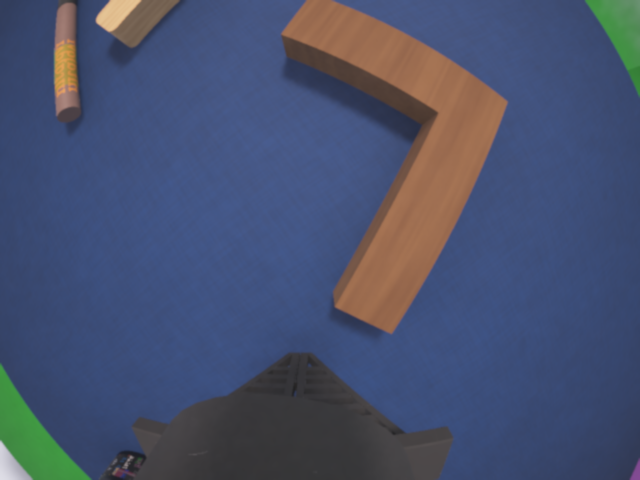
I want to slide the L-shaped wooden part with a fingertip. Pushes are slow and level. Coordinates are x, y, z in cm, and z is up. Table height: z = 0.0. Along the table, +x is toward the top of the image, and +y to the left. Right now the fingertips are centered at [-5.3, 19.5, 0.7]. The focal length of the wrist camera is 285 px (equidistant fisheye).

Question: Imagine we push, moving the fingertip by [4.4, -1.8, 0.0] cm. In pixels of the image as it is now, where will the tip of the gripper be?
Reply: [341, 263]

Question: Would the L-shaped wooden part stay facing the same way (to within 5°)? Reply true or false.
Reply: true

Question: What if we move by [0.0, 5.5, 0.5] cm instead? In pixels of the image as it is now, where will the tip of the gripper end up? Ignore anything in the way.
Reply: [186, 353]
